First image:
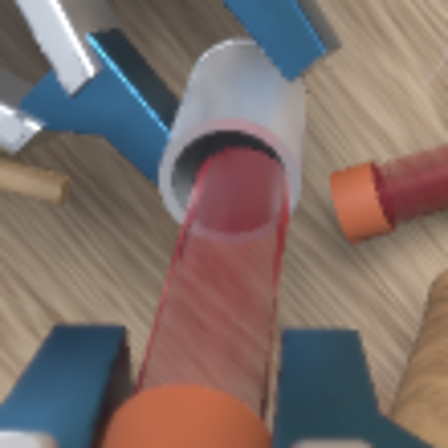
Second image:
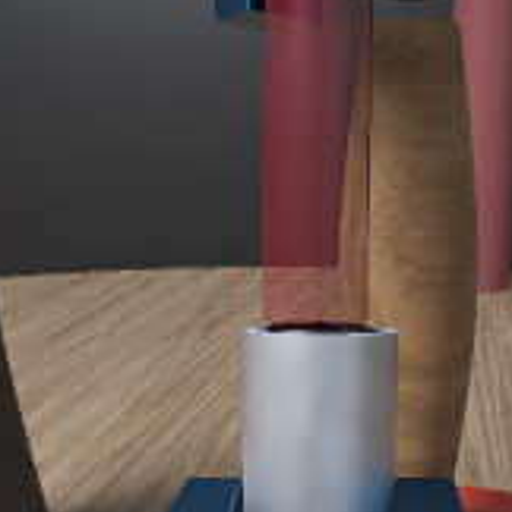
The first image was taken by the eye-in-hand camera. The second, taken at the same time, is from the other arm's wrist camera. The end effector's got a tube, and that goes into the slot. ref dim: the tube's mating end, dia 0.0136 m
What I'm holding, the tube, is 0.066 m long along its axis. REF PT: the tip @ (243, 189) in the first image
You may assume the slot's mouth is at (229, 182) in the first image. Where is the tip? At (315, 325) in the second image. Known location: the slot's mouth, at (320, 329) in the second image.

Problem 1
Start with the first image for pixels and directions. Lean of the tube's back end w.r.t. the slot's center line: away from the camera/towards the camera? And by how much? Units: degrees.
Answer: towards, 2°

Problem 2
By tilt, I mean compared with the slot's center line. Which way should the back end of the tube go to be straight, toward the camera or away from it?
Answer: Away from the camera, by 2°.

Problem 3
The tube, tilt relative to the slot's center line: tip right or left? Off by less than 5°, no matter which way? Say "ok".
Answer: ok
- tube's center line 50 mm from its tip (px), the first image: (198, 412)
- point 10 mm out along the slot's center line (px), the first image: (222, 218)
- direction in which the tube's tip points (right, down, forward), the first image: [0.02, -0.55, 0.83]
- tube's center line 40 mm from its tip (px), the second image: (319, 23)
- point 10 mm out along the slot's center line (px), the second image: (321, 250)
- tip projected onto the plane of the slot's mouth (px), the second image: (315, 328)
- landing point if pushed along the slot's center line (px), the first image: (243, 188)
